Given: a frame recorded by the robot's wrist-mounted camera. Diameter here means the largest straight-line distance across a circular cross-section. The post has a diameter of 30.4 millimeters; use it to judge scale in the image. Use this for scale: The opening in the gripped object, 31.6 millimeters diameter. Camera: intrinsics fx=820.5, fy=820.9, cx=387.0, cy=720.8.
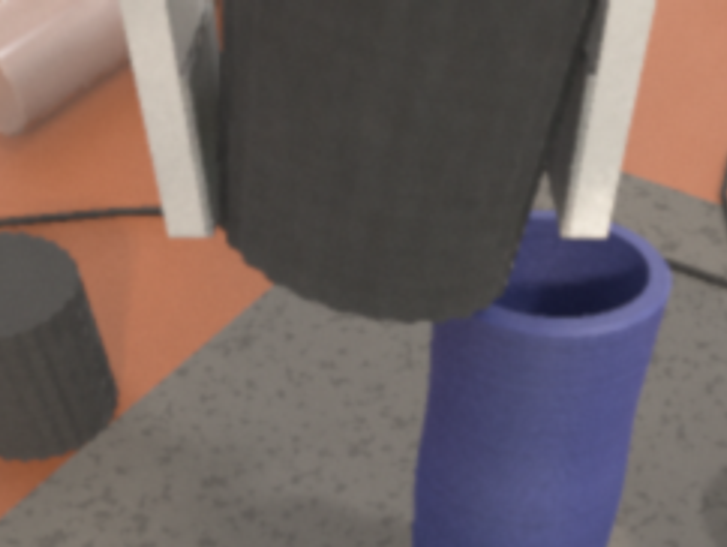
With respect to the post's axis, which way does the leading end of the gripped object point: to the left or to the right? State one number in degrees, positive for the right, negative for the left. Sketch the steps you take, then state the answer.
Leading end at (366, 236)
20 mm back along its center line: (402, 38)
If it were straight, that would be at (362, 33)
The difference has a component of 39.4 px to the right
At about 9.62 px/mm, that's 39.4 / 9.62 = 4.1 mm
Its back end leans asin(4.1 / 20) = 12° that way, so its leading end points to the left
So: -12

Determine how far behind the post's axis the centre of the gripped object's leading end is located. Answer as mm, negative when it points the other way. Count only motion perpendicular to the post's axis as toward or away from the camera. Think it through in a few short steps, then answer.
Leading end at (366, 236), post at (552, 265)
Gap along the axis ≈ 3.9 mm
Pushed straight on, it lands at (367, 269)
Its miss has a component of 12.2 px toward the viewer
Scale that way ≈ 4.06 px/mm
Offset = 12.2 / 4.06 = 3.0 mm
So: -3.0

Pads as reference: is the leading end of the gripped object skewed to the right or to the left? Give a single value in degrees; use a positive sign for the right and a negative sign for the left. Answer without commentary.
-12

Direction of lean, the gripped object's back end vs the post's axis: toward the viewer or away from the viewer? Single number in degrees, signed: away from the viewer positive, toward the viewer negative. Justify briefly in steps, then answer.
If it were straight, the gripped object would be seen about 65° from end-on
It's seen about 65° from end-on
Its back end leans 65 - 65 = 0°
So: 0

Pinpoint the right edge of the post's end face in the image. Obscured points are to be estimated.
(667, 270)

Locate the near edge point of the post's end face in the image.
(555, 328)
